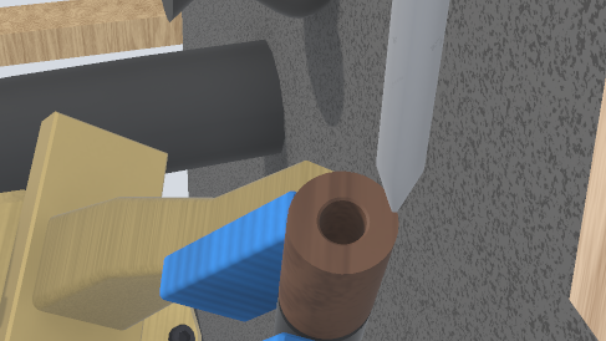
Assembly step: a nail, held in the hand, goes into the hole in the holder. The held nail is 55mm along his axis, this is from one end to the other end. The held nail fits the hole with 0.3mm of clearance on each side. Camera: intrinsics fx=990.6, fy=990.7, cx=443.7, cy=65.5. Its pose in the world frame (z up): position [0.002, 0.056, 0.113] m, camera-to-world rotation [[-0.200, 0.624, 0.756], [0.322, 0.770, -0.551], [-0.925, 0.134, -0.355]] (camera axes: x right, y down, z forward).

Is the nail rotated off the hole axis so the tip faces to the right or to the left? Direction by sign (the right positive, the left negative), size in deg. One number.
6
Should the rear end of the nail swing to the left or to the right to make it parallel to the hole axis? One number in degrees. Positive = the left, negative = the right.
-6
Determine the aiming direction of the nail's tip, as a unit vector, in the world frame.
[0.99, 0.15, -0.04]
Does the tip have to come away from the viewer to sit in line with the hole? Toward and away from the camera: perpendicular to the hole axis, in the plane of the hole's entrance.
Yes
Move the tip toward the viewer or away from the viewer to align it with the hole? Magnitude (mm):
Away, 2.9 mm
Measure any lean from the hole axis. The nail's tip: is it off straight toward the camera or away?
Toward, by 12°.
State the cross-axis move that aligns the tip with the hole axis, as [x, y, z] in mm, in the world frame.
[-0.3, -4.7, 2.4]
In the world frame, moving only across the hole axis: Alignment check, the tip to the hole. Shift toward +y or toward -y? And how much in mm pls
-y, 4.7 mm
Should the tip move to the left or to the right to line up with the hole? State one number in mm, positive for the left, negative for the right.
4.4
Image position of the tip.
(394, 209)
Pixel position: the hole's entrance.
(343, 221)
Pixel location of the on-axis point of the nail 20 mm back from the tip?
(415, 46)
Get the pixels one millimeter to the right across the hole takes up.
9.9
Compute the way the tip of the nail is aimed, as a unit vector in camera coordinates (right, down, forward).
[-0.11, 0.73, 0.68]
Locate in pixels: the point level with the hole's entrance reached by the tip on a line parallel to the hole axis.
(379, 258)
